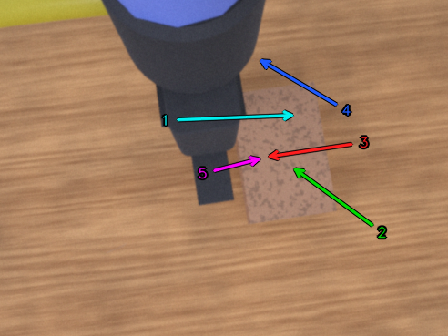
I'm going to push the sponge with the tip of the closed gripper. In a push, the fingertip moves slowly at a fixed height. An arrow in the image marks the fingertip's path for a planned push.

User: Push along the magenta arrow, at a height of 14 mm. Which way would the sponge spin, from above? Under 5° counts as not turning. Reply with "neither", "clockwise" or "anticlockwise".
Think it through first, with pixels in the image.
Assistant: The push goes from [214, 170] to [258, 159].
In the image, it goes mostly right.
The center of mass is at [280, 154].
The push's line passes through the center of mass.
Pushing right, through the center of mass, slides it with almost no turn.
Answer: neither
